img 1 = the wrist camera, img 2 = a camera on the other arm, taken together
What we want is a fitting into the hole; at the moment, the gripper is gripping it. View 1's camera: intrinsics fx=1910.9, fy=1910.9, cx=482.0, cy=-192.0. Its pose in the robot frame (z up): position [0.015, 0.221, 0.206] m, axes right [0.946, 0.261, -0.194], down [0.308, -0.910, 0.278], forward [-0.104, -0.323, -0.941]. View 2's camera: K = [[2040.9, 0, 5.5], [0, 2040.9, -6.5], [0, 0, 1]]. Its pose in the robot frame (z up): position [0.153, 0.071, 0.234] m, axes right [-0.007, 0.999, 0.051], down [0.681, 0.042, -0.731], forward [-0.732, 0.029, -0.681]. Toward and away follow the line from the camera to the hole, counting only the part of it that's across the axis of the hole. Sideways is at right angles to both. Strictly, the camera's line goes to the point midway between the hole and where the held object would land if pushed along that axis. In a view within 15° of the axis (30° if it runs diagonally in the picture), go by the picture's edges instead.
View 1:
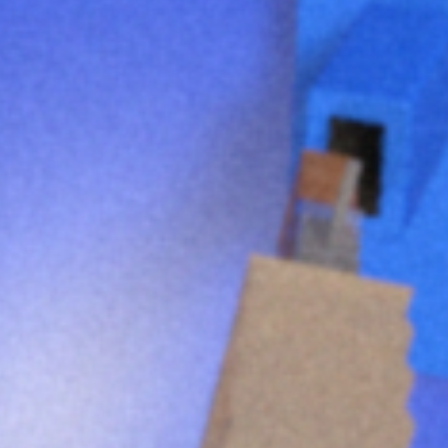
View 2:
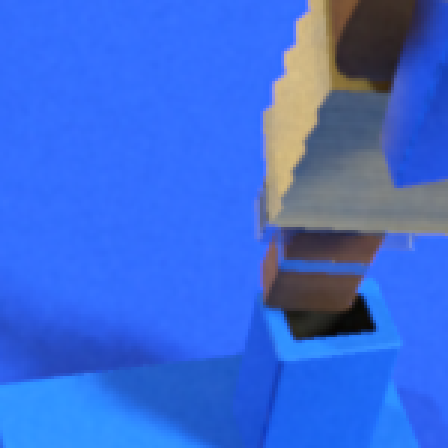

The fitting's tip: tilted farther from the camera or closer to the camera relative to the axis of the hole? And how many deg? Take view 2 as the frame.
farther, 13 deg
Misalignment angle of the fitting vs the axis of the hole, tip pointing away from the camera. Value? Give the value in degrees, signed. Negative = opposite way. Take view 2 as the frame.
13
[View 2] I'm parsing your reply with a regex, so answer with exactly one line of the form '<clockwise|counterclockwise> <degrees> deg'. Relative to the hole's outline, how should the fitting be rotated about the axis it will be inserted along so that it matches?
counterclockwise 11 deg
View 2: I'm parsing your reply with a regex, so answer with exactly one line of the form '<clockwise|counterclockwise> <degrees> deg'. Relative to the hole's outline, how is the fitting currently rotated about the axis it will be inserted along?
clockwise 11 deg
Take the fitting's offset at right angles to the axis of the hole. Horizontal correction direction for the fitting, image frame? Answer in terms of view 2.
right
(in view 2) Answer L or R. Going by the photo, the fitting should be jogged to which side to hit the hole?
R
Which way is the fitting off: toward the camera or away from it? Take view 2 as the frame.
Away from the camera, 1.8 mm.
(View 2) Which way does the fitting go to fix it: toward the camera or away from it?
Toward the camera, 1.8 mm.
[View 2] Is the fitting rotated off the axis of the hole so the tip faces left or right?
left
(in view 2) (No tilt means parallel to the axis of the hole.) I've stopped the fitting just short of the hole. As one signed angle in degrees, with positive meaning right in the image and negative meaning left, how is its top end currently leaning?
5°
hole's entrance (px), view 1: (354, 167)
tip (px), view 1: (318, 188)
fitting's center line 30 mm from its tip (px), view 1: (305, 359)
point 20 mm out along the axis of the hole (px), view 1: (299, 264)
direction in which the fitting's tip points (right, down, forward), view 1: [-0.04, -0.31, 0.95]
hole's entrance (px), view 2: (328, 317)
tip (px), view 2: (301, 293)
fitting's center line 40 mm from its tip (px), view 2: (373, 137)
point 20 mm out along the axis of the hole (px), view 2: (355, 211)
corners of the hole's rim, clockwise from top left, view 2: (278, 302), (363, 292), (378, 331), (293, 342)
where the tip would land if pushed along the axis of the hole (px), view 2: (300, 297)
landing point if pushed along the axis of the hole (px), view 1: (320, 185)
